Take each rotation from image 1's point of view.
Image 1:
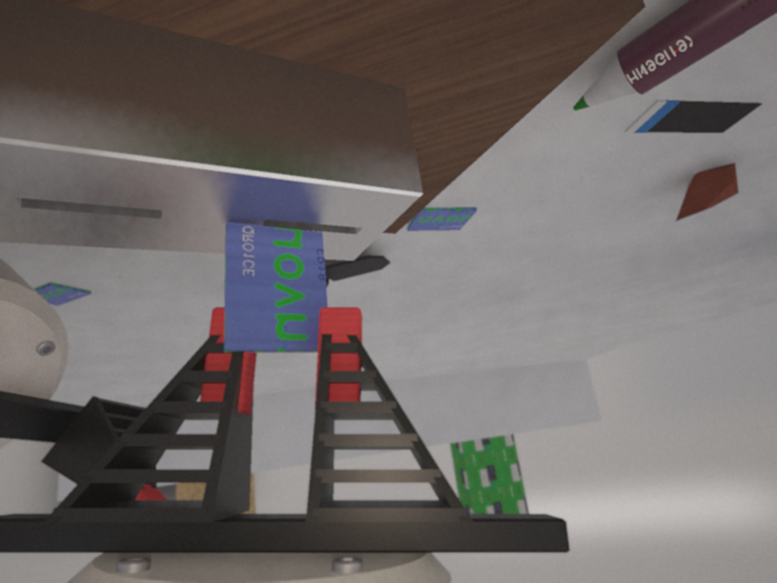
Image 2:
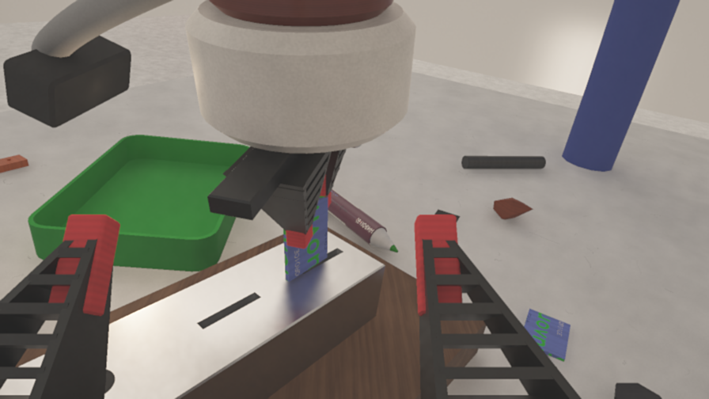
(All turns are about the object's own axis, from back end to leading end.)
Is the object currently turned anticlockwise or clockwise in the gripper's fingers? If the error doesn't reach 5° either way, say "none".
Clockwise
